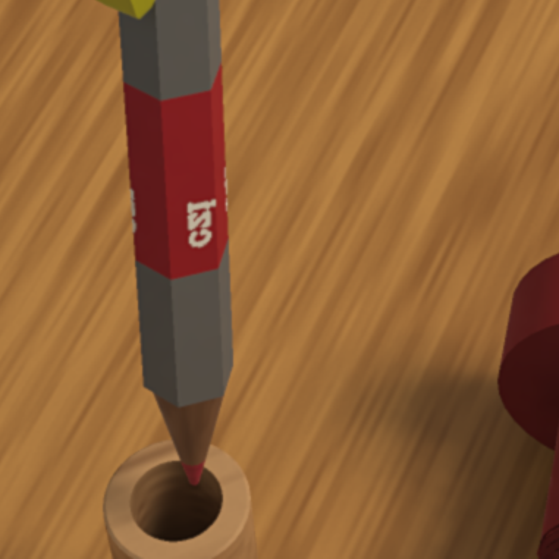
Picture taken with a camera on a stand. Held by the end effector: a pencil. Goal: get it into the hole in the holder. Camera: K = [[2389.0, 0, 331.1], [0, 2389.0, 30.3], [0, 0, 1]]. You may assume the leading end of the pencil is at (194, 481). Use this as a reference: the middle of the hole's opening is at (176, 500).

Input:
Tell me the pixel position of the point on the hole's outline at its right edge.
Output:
(222, 492)
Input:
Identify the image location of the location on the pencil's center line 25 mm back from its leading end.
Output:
(185, 321)
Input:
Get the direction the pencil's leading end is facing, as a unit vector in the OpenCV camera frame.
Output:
[0.01, 0.83, 0.55]
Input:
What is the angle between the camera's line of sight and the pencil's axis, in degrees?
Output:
46
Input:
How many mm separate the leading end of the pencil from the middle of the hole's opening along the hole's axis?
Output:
7.8 mm
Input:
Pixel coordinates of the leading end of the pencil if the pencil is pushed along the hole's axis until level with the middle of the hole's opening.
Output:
(199, 515)
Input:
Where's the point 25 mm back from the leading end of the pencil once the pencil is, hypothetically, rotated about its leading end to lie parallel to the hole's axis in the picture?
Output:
(175, 363)
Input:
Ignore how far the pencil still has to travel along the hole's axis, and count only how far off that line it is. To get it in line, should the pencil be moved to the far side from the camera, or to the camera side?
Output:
To the far side from the camera, 2.6 mm.
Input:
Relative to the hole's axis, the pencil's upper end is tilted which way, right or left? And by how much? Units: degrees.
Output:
4° right
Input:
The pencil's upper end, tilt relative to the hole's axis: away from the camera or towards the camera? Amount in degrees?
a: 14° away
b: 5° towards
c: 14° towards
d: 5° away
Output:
a
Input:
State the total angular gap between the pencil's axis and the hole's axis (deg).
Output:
14
